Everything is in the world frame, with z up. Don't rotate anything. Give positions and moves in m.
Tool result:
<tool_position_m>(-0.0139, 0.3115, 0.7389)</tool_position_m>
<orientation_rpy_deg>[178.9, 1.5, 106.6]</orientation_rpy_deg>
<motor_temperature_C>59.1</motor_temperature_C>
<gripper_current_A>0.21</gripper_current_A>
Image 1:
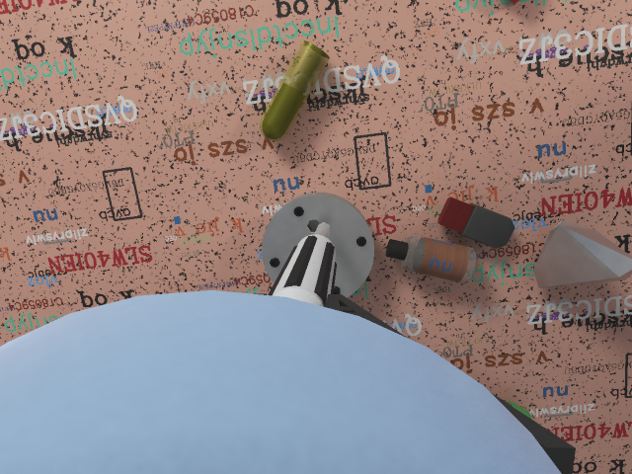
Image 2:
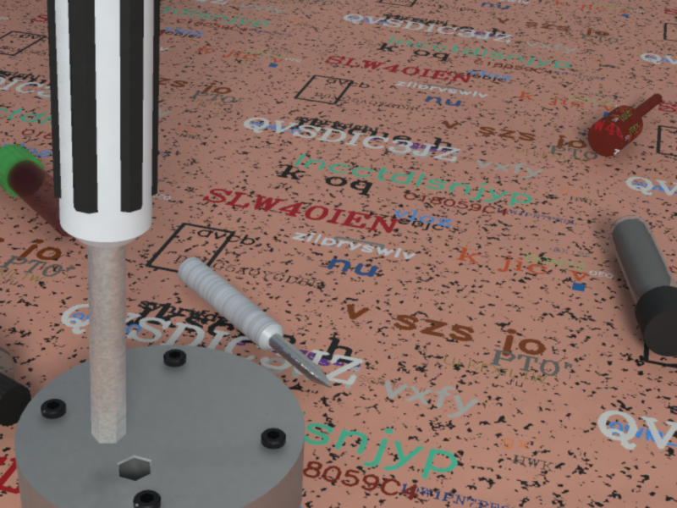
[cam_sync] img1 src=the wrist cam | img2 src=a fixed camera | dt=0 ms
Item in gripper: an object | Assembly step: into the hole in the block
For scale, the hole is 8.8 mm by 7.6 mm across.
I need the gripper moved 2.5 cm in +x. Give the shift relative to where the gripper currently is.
(0.0250, 0.0000, 0.0000)
